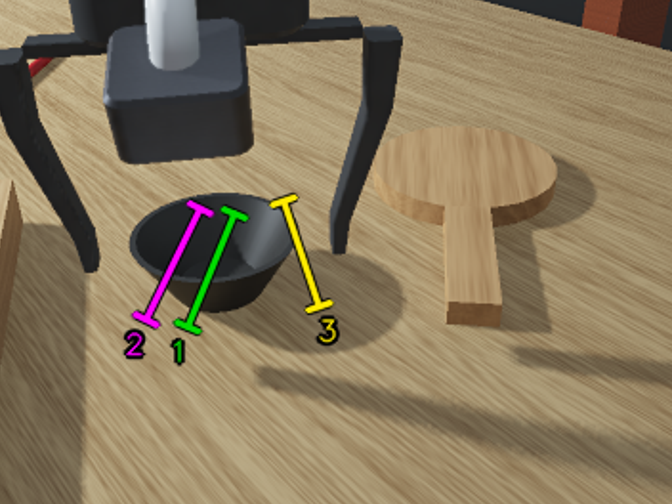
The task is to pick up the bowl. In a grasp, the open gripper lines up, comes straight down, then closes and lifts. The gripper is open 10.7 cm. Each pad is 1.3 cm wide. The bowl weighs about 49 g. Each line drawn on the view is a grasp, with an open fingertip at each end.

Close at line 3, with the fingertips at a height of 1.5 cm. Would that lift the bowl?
No.
